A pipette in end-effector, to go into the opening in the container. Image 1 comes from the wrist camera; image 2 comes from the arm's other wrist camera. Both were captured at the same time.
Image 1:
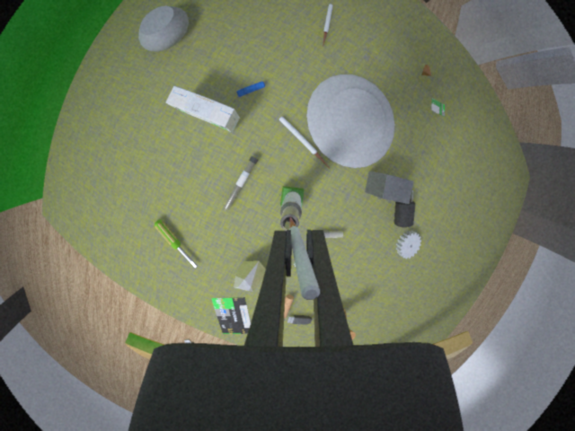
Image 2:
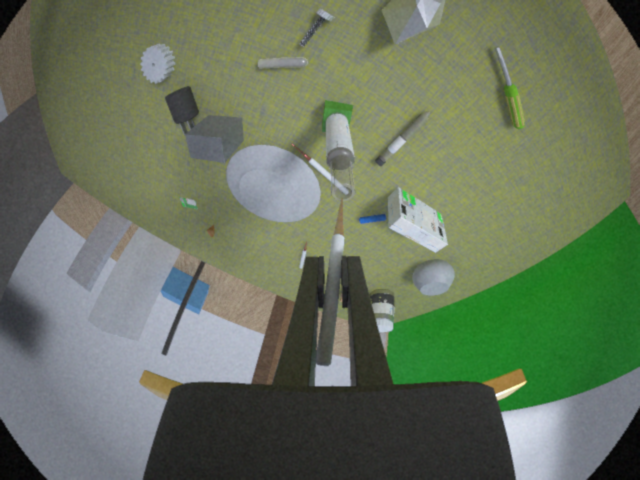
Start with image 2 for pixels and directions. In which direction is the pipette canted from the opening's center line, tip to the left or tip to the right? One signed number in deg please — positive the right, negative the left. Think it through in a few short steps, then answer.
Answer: Tip at (341, 198)
50 mm back along its center line: (333, 276)
If it were straight, that would be at (346, 277)
The difference has a component of 12.2 px to the left
At about 2.26 px/mm, that's 12.2 / 2.26 = 5.4 mm
Its back end leans asin(5.4 / 50) = 6° that way, so its tip points to the right
Answer: 6

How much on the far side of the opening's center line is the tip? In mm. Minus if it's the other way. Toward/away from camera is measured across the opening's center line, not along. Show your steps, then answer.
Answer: Image 2: tip at (341, 198), opening at (343, 193)
Image 1: tip at (290, 217), opening at (289, 223)
Let g be the gap along the axis, d the offset away from image 2's camera, and s the offset to the right in image 2
s ≈ -1.1 mm
In image 2 it looks 3.2 mm out along the axis: 0.67 g + 0.74 d = 3.2
In image 1 it looks -4.1 mm out along the axis: 0.3 g - 0.93 d + 0.21 s = -4.1
Solving: g = 0.1 mm, d = 4.2 mm
Answer: 4.2

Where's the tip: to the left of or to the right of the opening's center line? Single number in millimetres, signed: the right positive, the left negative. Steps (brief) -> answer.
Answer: Tip at (341, 198), opening at (343, 193)
Gap along the axis ≈ 0.2 mm
Pushed straight in, it lands at (341, 198)
Its miss has a component of 1.8 px to the left
Scale that way ≈ 1.75 px/mm
Offset = 1.8 / 1.75 = 1.0 mm
Answer: -1.0

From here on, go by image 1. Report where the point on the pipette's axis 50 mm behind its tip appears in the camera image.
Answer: (298, 246)

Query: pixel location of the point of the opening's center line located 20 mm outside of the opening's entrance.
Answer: (288, 232)

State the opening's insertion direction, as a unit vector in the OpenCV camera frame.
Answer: [0.06, -0.21, 0.98]

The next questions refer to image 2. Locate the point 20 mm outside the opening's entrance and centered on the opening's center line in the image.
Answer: (345, 219)

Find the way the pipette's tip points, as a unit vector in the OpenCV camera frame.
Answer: [0.14, -0.77, 0.63]

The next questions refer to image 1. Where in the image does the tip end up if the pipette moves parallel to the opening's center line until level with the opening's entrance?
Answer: (290, 217)

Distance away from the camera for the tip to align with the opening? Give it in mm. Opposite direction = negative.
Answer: 4.3

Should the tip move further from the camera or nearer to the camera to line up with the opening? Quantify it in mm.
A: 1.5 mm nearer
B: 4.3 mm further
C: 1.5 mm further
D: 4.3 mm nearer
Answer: B
